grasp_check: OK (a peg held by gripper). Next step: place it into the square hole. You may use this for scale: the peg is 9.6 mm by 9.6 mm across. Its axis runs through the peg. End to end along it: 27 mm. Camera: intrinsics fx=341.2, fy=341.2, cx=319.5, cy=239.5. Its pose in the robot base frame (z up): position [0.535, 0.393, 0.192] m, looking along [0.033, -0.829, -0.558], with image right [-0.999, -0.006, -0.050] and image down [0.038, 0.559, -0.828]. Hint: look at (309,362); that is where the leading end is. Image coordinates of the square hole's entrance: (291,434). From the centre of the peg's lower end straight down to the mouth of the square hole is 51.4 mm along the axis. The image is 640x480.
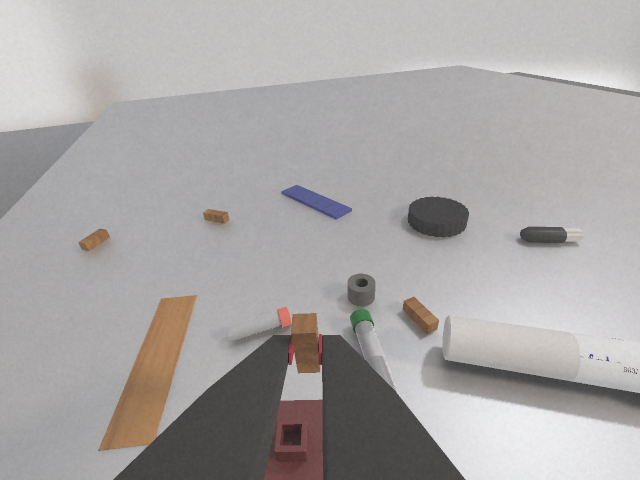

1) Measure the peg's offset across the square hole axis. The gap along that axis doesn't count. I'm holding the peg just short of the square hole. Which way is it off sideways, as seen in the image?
Right.
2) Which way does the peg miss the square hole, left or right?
right
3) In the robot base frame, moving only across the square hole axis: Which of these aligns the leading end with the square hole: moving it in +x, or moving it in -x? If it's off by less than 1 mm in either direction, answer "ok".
+x
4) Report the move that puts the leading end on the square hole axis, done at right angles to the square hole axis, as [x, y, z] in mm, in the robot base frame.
[12.6, 4.7, 0.0]
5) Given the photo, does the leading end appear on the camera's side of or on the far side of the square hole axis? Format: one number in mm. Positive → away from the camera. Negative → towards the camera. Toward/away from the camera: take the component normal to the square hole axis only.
2
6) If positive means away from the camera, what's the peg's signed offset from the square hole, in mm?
+2 mm
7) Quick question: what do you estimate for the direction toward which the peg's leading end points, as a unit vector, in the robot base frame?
[-0.01, -0.07, -1.00]
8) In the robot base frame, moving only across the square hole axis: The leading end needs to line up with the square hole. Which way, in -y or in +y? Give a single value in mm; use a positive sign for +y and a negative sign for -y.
5
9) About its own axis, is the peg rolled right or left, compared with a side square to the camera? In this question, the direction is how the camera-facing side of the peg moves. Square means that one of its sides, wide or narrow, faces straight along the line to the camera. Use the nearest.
left
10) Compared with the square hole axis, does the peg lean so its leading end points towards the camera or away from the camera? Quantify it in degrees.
away, 3.7°
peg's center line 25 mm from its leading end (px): (304,326)
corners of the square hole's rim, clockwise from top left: (282,424), (301,424), (300,445), (279,445)
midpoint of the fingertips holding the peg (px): (307,339)
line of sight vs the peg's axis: 32.8°
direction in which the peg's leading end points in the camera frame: [0.06, 0.79, 0.61]
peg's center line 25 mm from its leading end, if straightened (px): (305,323)
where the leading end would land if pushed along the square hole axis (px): (316,424)
